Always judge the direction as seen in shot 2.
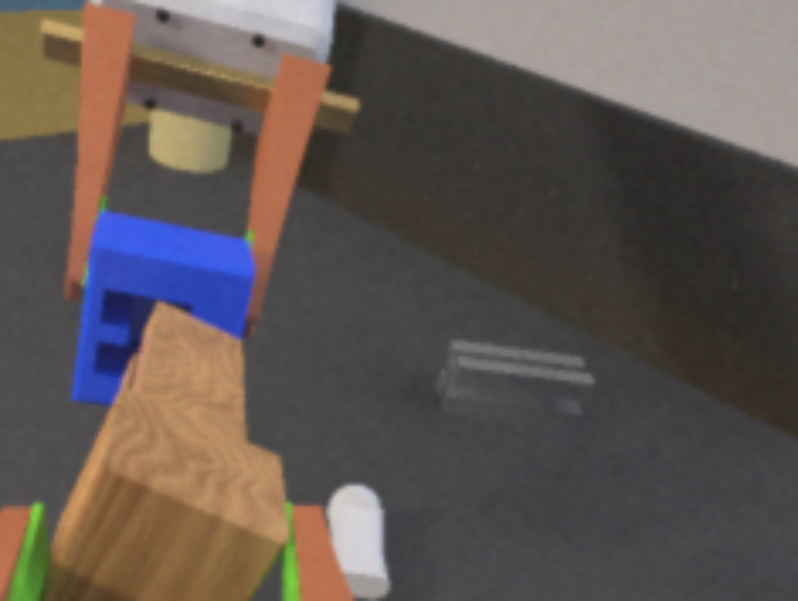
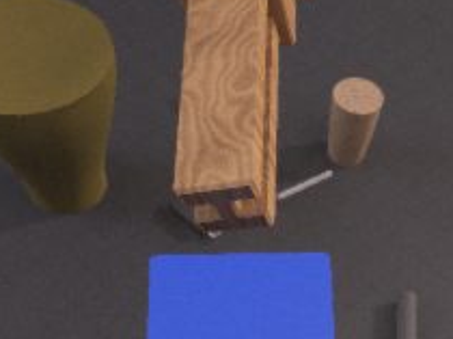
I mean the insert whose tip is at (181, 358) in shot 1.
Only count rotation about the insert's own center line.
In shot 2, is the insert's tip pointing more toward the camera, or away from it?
Toward
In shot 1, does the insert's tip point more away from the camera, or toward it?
Away
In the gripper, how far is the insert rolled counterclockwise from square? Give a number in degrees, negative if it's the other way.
27
